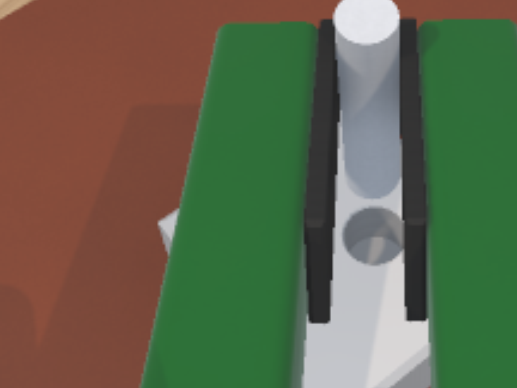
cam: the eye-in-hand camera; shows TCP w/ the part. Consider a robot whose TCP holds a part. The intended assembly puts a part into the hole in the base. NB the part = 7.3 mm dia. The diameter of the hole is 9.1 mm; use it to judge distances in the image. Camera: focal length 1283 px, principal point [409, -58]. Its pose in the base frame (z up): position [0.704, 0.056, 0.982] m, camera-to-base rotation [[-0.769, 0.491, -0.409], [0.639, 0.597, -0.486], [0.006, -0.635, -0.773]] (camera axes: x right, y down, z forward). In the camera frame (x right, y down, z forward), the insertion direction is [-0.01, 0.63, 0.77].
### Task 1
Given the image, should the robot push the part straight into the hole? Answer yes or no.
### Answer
Yes. It's lined up and straight, so slide it straight in.

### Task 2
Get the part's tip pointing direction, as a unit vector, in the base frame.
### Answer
[0.00, 0.00, -1.00]

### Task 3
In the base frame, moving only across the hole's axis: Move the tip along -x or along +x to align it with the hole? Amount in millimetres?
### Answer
-x, 0.1 mm
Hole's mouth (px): [374, 234]
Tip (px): [372, 174]
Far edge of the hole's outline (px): [374, 206]
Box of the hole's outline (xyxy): [343, 206, 406, 263]
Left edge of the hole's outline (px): [343, 235]
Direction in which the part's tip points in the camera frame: [0.00, 0.63, 0.77]
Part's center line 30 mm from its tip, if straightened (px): [368, 46]
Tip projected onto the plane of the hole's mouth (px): [374, 234]
